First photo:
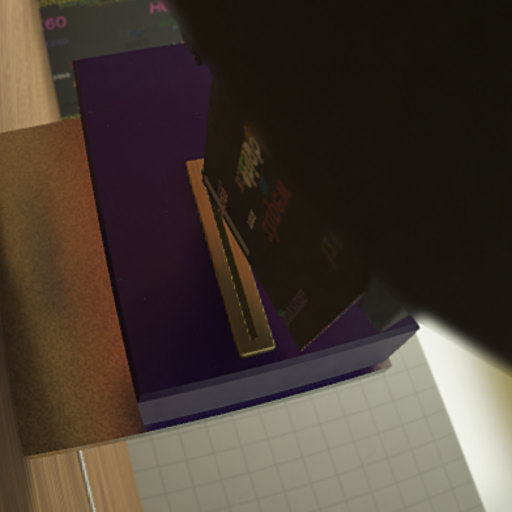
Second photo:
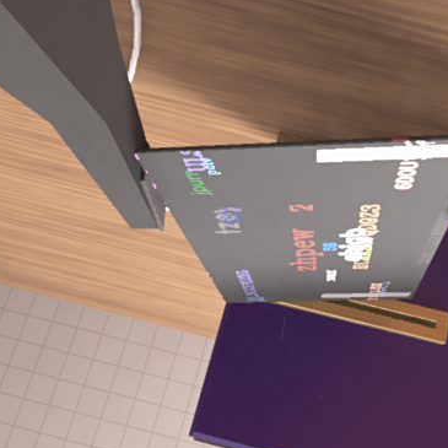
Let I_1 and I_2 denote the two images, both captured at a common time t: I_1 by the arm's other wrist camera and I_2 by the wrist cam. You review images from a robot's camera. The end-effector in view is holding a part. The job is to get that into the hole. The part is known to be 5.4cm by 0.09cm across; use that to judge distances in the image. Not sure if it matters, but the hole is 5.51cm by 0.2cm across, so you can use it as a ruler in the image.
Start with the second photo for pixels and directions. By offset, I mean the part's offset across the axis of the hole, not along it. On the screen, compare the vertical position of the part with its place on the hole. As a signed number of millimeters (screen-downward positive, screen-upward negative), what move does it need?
-0.8 mm

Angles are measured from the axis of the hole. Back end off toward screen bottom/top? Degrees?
Toward screen top, 3°

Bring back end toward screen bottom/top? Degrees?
Toward screen bottom, 3°

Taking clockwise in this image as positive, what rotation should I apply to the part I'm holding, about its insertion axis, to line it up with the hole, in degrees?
+14°

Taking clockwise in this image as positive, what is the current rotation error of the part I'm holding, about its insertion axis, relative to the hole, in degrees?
-14°

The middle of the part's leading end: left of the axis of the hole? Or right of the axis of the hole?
left

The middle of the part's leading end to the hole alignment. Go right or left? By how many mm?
10.0 mm right

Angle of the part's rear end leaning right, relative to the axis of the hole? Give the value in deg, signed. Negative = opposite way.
-6

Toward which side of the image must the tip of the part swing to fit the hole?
Left
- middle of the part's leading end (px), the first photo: [250, 263]
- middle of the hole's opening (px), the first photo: [227, 248]
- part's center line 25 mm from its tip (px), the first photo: [262, 230]
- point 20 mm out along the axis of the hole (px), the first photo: [233, 214]
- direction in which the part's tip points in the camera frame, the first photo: [-0.11, 0.40, 0.91]
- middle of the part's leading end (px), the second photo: [317, 299]
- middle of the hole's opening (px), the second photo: [347, 303]
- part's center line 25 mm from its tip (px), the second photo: [315, 272]
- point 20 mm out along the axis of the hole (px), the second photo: [357, 287]
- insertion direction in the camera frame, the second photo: [-0.01, 0.31, 0.95]
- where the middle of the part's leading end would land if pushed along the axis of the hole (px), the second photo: [314, 305]
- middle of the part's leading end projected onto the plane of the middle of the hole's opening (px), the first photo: [247, 275]

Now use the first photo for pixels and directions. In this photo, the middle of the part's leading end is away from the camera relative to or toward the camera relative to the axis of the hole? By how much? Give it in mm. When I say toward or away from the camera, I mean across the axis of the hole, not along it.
7.0 mm toward

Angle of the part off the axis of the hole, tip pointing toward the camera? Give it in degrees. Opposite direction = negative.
-7

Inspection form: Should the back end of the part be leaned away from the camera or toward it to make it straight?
The back end should be leaned 7° away from the camera.
